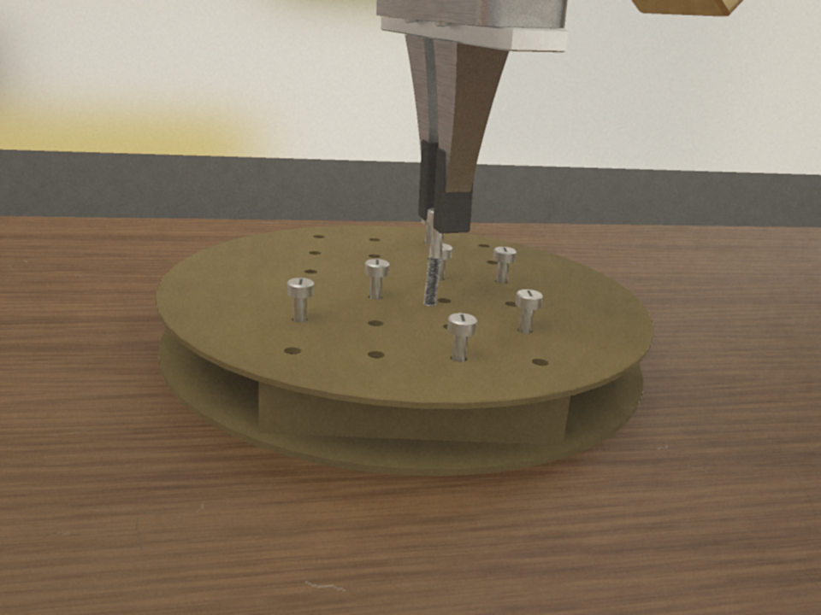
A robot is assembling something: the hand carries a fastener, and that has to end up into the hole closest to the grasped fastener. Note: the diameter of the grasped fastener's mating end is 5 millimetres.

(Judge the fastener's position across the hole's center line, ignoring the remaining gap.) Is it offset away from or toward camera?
Toward

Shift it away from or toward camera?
Away

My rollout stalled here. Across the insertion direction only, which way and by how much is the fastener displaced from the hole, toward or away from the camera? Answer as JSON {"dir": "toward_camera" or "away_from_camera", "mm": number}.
{"dir": "toward_camera", "mm": 6.4}

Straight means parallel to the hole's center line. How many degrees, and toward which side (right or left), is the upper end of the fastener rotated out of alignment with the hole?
2° to the right

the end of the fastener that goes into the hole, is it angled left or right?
left

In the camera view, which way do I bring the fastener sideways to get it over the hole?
To the right

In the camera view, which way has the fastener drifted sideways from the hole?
To the left

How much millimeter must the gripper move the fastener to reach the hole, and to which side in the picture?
5.7 mm to the right
